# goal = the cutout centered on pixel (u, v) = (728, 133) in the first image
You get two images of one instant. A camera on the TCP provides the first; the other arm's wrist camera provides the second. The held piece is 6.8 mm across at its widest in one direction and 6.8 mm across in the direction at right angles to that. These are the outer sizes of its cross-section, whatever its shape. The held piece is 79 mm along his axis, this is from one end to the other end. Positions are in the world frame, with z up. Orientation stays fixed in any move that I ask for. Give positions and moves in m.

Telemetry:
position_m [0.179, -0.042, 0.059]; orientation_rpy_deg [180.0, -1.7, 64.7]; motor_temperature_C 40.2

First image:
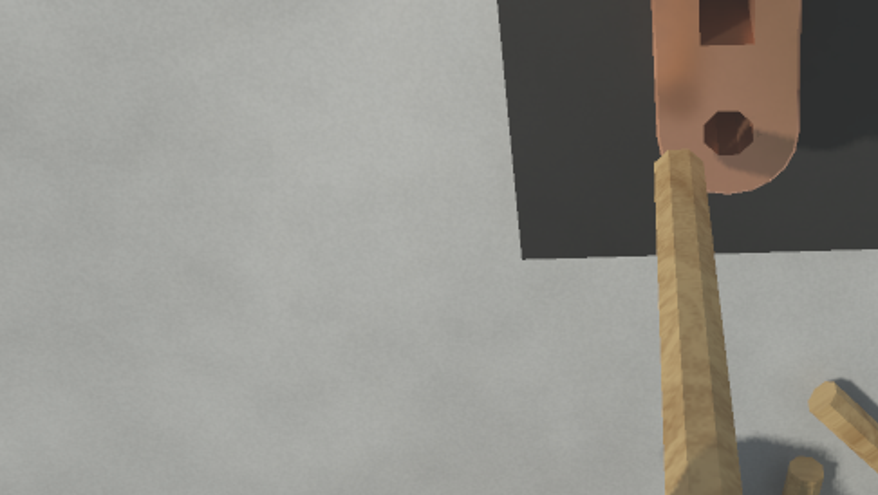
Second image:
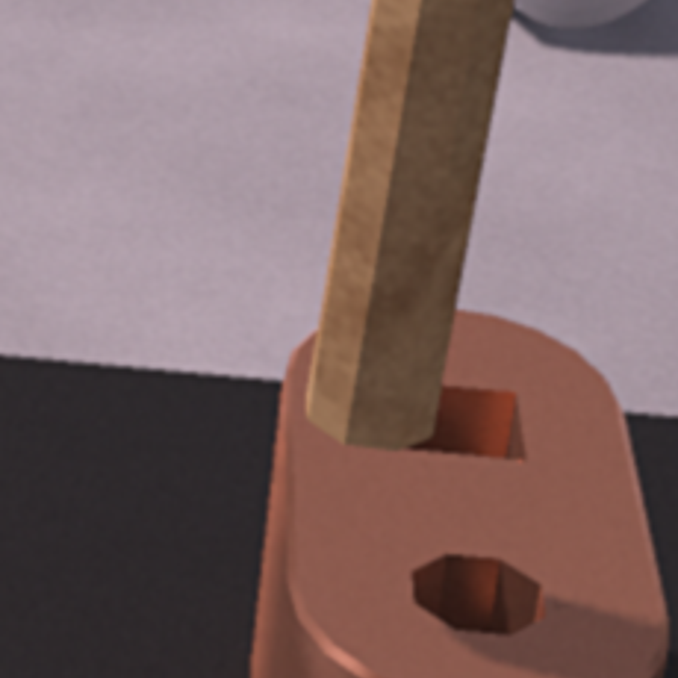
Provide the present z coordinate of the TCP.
0.059

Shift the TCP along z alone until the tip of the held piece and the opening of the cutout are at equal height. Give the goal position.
[0.179, -0.042, 0.048]

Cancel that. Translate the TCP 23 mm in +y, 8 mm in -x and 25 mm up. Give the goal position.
[0.171, -0.019, 0.084]
